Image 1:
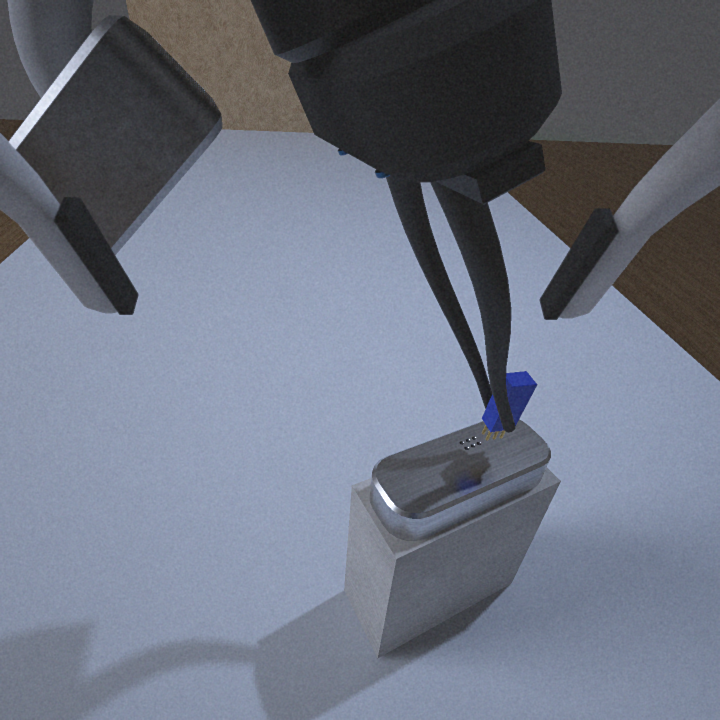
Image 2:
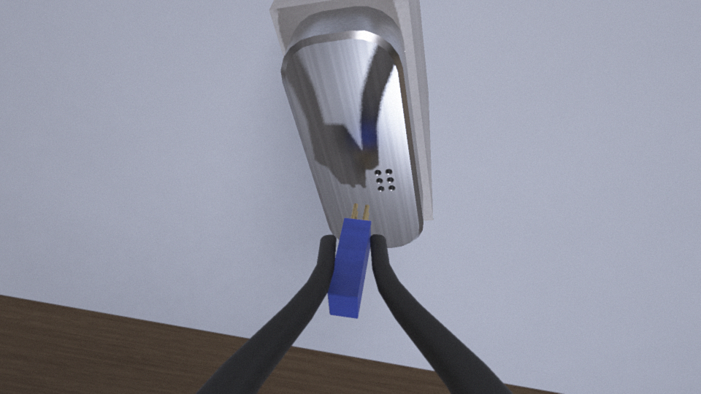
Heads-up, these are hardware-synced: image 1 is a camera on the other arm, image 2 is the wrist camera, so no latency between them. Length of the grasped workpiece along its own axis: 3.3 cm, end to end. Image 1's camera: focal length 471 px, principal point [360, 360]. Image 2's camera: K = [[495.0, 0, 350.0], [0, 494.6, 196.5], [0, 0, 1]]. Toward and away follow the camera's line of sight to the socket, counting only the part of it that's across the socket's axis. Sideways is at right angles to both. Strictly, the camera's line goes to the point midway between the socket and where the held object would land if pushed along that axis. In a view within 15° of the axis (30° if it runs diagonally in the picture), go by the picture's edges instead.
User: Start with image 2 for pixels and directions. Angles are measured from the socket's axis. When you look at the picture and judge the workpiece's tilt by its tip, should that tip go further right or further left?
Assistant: The tip should go further left.
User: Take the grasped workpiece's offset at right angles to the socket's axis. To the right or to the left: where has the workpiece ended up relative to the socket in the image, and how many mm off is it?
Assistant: To the left, 6 mm
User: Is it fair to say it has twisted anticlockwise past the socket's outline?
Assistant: No
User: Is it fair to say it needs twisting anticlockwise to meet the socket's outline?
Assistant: Yes
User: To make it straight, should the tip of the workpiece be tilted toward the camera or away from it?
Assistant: The tip should be tilted 4° away from the camera.
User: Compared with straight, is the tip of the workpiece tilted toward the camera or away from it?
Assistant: The tip is tilted 4° toward the camera.
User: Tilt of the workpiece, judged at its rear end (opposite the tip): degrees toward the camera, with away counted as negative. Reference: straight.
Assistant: -4°
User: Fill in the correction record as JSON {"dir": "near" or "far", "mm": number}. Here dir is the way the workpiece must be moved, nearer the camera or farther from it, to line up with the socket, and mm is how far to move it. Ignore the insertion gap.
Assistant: {"dir": "near", "mm": 5}
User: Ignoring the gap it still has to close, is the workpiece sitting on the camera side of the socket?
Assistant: No
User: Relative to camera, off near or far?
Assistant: Far
